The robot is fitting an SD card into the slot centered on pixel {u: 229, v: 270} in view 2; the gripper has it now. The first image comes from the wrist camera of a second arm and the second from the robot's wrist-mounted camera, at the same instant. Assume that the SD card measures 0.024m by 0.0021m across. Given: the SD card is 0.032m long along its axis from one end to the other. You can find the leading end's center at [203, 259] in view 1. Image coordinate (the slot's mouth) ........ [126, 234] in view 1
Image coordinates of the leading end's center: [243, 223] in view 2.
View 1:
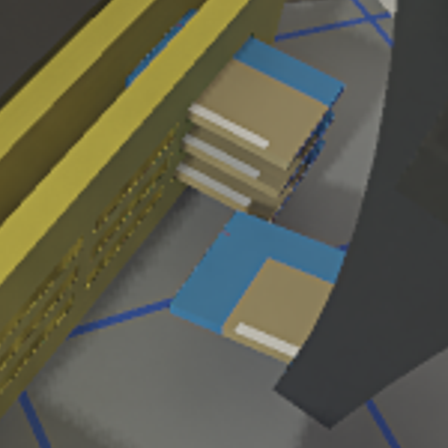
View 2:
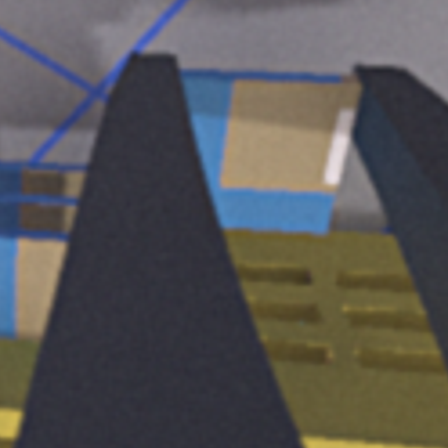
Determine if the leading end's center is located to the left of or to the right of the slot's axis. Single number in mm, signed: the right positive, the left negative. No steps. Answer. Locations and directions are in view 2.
1.2
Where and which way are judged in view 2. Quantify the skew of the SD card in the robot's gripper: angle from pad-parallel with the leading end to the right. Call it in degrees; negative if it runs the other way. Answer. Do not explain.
1
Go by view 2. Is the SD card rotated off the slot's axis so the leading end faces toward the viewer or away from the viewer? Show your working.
If it were straight, the SD card would be seen about 48° from end-on
It's seen about 38° from end-on
Its rear end leans 48 - 38 = 10° toward the viewer, so its leading end points away from the viewer
Answer: away
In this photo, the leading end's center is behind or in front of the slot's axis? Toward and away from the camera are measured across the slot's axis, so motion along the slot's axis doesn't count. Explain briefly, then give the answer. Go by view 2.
View 2: leading end at [243, 223], slot at [229, 270]
View 1: leading end at [203, 259], slot at [126, 234]
Let g be the gap along the axis, d the offset away from view 2's camera, and s the offset to the right in view 2
s ≈ 1.2 mm
In view 2 it looks 7.2 mm out along the axis: 0.71 g + 0.7 d = 7.2
In view 1 it looks 13.2 mm out along the axis: 0.97 g + 0.16 d - 0.18 s = 13.2
Solving: g = 14.6 mm, d = -4.5 mm
Answer: in front
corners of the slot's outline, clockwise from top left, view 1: [164, 182], [161, 195], [85, 289], [87, 276]
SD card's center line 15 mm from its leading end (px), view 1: [285, 292]
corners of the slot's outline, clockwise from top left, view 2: [149, 256], [307, 268], [312, 284], [151, 272]
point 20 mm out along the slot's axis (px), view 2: [241, 174]
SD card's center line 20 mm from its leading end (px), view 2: [257, 135]
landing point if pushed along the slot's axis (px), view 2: [234, 292]
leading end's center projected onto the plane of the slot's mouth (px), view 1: [129, 218]
